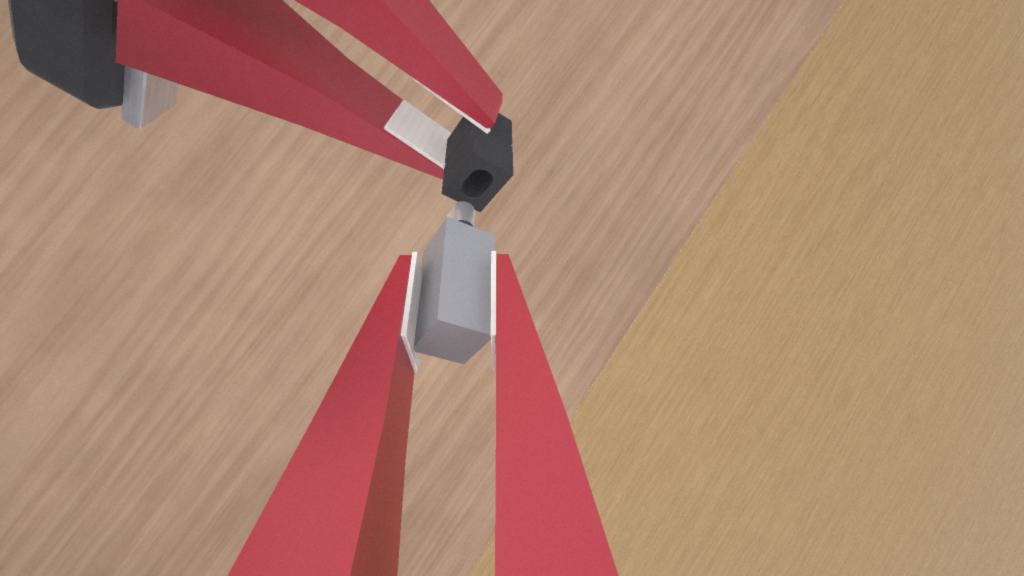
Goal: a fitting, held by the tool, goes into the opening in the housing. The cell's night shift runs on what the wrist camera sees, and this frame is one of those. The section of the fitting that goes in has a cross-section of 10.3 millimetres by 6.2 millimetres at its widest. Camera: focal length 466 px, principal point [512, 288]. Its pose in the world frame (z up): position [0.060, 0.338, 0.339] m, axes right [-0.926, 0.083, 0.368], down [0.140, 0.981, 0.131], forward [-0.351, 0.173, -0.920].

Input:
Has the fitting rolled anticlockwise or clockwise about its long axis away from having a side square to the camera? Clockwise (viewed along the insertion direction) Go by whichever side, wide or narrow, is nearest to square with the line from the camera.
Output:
clockwise
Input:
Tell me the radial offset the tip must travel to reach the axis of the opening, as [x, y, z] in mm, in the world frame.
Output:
[-3.3, -5.1, 6.7]
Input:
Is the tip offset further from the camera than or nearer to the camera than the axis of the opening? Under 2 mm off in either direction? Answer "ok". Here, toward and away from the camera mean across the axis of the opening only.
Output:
further
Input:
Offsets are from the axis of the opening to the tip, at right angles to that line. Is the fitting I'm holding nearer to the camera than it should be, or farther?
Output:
It's farther than it should be.
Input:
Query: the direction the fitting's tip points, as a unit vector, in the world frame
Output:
[-0.30, -0.68, -0.67]
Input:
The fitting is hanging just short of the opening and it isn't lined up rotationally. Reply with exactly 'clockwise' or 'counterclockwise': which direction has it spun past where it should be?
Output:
counterclockwise
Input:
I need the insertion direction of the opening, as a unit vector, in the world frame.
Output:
[-0.30, -0.68, -0.67]
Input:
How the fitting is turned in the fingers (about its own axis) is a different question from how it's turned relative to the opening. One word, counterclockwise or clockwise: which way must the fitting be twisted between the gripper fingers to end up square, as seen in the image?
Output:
counterclockwise
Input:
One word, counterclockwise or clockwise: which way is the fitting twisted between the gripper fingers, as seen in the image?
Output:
clockwise
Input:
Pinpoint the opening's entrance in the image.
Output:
[476, 184]
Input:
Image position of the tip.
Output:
[460, 213]
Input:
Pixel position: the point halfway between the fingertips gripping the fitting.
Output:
[457, 272]
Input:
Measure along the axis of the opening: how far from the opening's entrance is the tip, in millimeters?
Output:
3.8 mm
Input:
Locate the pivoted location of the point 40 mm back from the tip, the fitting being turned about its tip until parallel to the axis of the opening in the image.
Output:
[452, 331]
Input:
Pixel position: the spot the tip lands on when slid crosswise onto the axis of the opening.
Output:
[476, 193]
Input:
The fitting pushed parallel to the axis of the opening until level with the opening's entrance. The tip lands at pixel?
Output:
[461, 204]
